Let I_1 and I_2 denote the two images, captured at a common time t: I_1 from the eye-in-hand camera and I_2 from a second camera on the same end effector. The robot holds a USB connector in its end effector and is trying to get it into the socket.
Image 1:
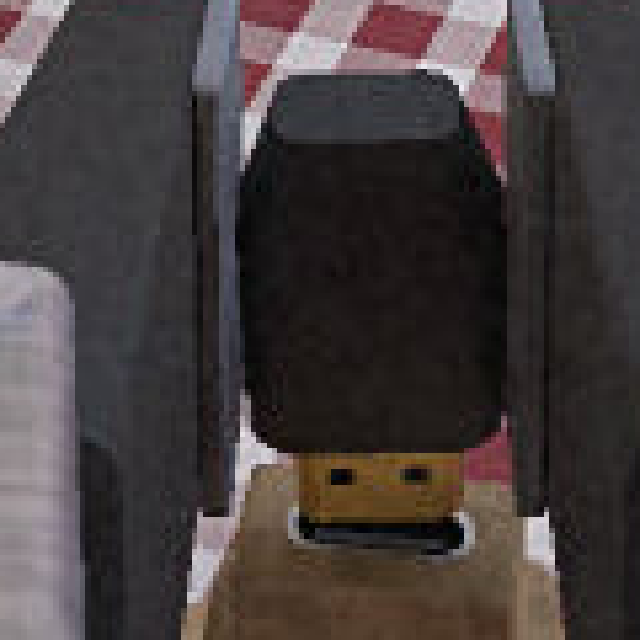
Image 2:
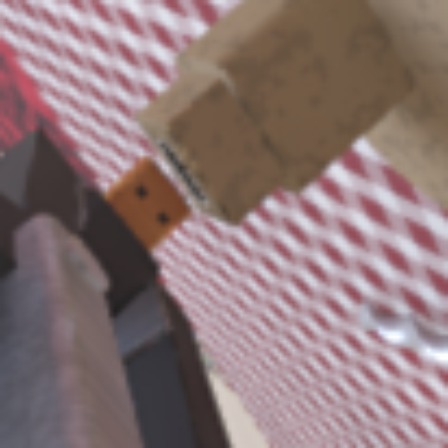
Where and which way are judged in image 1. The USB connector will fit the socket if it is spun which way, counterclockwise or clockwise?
clockwise

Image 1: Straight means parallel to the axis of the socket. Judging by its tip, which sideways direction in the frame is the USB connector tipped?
Right

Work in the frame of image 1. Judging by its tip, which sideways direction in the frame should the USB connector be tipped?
Left
